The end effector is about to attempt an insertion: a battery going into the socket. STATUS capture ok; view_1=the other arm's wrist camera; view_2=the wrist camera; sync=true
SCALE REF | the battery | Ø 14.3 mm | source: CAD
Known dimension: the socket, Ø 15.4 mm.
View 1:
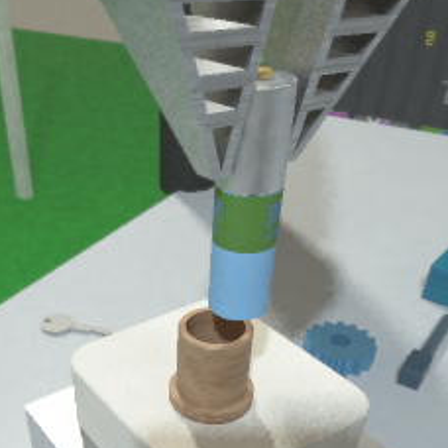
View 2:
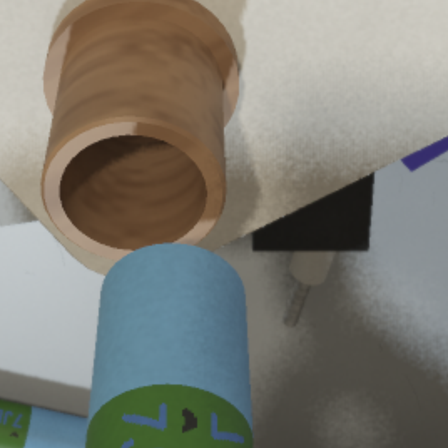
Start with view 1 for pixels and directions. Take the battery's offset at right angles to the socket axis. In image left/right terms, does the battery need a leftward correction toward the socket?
Yes
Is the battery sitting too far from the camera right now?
No
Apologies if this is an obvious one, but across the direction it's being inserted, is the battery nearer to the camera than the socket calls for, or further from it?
nearer
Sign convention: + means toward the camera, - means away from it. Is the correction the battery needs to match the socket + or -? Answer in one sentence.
The correction is -.
